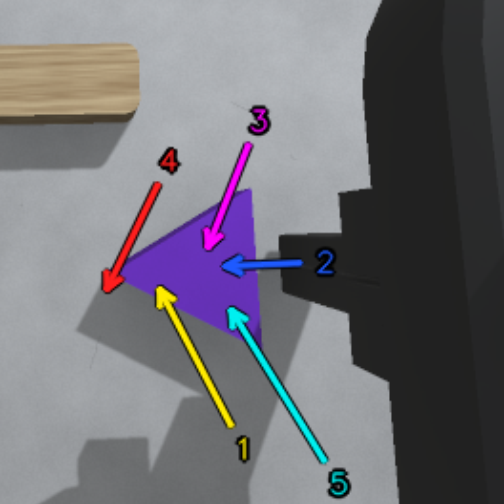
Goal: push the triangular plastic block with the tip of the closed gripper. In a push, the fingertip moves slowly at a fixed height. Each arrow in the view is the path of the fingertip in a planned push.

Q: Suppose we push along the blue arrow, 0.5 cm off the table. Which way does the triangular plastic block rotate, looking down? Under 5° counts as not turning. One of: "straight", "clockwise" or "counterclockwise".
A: straight
